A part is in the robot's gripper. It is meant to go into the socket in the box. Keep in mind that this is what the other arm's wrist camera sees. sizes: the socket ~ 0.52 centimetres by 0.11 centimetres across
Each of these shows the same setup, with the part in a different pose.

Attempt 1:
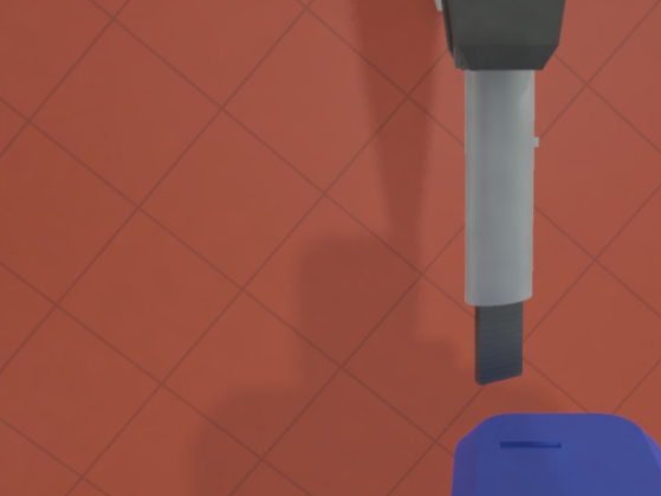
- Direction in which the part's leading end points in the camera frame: [0.00, 0.99, 0.16]

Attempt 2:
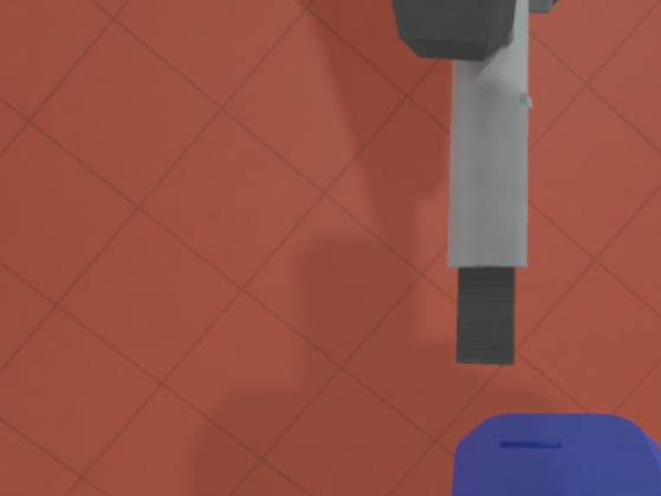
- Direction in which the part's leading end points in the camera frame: [-0.02, 0.98, -0.18]
